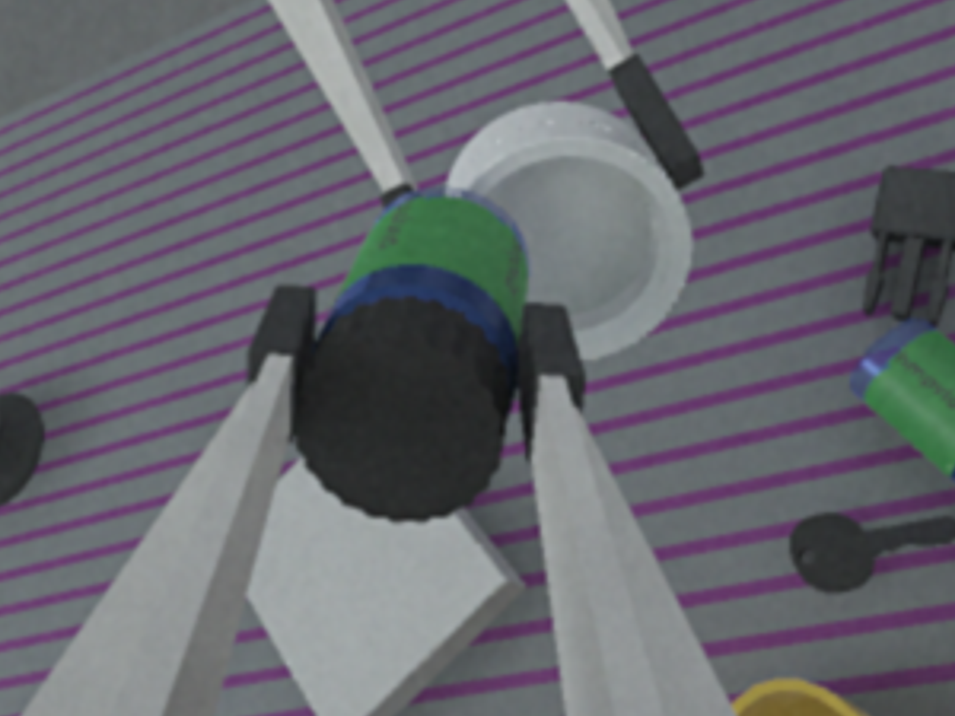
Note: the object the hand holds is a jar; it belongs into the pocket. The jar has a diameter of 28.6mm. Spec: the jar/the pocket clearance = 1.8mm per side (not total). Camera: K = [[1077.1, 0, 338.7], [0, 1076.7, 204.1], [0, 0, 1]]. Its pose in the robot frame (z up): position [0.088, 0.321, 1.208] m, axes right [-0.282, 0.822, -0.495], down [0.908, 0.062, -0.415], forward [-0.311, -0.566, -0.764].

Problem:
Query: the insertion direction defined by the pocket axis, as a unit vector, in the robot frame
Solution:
[-0.62, -0.47, -0.62]
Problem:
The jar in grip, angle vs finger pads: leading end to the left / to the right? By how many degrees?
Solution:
Right, 6 degrees
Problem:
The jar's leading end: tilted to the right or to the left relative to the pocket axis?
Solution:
Right
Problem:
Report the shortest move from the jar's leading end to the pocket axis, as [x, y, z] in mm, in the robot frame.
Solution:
[-5.1, 18.2, -8.6]
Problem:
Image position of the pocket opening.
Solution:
[566, 254]
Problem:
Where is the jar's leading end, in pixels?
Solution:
[447, 260]
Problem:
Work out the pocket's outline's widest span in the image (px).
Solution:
186 px
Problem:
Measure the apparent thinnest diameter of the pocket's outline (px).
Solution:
168 px
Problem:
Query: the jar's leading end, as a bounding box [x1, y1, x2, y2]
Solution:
[378, 193, 518, 323]
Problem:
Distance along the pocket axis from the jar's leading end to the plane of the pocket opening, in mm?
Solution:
3 mm
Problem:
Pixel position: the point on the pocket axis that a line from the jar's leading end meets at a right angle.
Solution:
[567, 261]
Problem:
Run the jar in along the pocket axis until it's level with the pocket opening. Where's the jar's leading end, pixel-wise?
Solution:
[447, 253]
